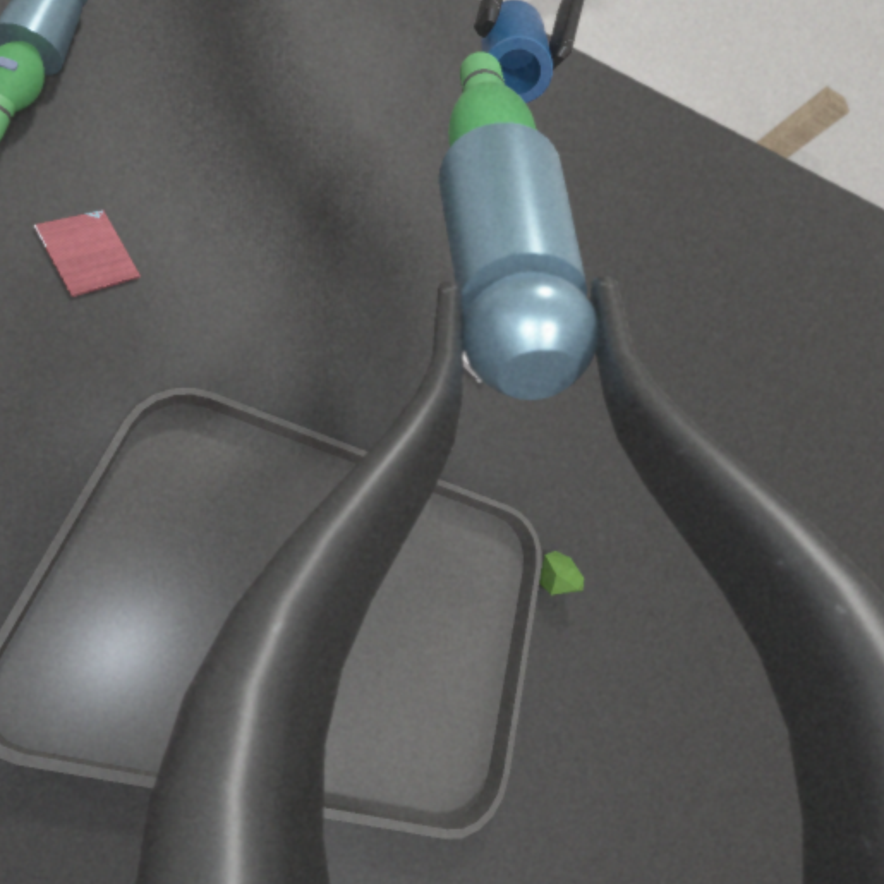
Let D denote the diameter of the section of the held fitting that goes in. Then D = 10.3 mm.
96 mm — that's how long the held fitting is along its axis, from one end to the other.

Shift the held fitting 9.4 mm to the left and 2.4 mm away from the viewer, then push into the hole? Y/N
No. That move goes the wrong way. Swing the held fitting's rear end 4° to the left, pivoting on its tip. Move the held fitting 9.4 mm to the right and 2.4 mm away from the viewer. Then guide it straight in.
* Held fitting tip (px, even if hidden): x=480, y=72
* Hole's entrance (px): x=518, y=72
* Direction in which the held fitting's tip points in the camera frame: [-0.11, -0.74, 0.66]
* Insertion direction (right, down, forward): [-0.05, -0.74, 0.67]
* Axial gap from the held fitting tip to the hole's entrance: 2.9 mm
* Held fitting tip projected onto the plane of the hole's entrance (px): x=480, y=66
